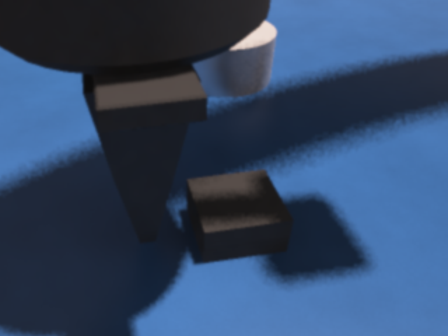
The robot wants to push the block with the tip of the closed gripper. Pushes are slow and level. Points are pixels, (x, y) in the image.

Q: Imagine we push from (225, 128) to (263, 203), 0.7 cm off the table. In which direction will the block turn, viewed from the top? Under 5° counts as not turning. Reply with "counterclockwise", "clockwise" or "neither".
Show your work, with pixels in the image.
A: In the image, it goes mostly down.
The center of mass is at (235, 214).
The push's line passes right of the center of mass.
Pushing down, right of the center of mass, turns it clockwise.
Answer: clockwise
